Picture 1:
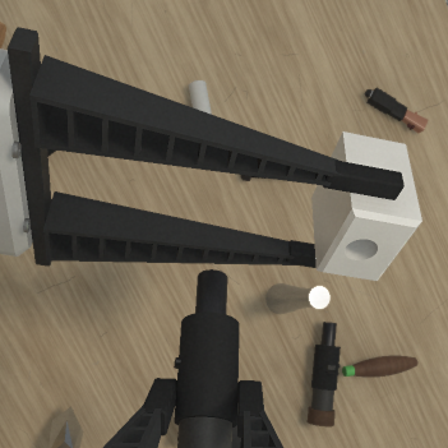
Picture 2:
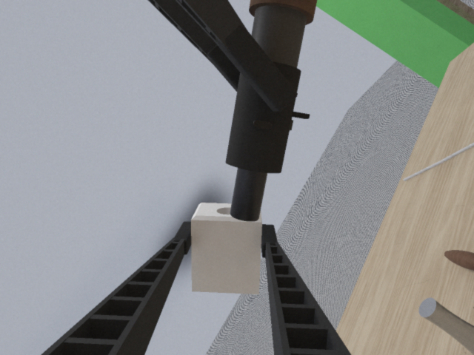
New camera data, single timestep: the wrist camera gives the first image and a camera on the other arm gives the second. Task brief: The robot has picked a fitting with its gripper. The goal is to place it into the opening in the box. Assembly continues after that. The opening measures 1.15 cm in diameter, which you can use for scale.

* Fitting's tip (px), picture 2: [244, 216]
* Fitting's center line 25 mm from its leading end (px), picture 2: [257, 144]
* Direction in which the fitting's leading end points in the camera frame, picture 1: [0.04, -0.90, 0.43]
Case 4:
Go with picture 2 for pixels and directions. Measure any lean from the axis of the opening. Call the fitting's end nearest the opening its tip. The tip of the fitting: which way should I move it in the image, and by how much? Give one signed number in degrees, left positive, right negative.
-8°
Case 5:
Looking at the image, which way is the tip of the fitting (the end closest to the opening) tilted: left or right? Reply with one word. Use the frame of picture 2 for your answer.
left
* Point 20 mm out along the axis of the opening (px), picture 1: [366, 296]
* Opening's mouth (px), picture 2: [227, 210]
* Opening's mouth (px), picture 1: [361, 250]
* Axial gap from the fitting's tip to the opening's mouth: 15.1 mm
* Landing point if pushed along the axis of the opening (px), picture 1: [214, 242]
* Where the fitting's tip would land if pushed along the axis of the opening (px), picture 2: [243, 257]
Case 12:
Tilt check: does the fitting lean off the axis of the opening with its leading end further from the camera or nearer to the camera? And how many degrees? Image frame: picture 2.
2 degrees nearer
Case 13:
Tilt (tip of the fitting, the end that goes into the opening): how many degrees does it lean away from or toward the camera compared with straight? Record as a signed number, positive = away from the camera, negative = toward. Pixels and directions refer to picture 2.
-2°
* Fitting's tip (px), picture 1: [212, 276]
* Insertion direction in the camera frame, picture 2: [-0.02, 0.98, 0.22]
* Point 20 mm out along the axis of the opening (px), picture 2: [228, 172]
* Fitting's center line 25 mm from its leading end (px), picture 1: [209, 346]
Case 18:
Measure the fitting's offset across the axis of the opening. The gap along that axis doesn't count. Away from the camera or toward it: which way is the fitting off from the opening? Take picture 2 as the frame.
toward
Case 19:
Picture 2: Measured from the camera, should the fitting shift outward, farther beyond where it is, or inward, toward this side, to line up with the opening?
Outward
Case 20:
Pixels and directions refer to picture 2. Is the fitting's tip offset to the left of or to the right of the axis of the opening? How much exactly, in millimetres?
6.8 mm right
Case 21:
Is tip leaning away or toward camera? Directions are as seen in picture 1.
toward
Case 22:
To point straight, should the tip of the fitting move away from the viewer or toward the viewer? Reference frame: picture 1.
away
